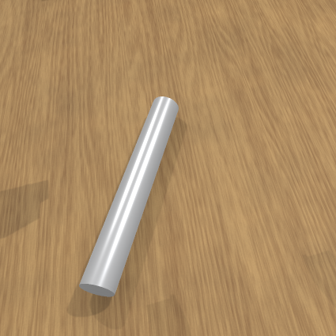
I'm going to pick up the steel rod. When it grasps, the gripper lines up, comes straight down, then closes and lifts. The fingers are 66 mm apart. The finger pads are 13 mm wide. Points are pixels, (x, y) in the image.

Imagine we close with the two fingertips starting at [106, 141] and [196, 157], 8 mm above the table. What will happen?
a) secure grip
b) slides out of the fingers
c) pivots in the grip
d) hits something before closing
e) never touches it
a
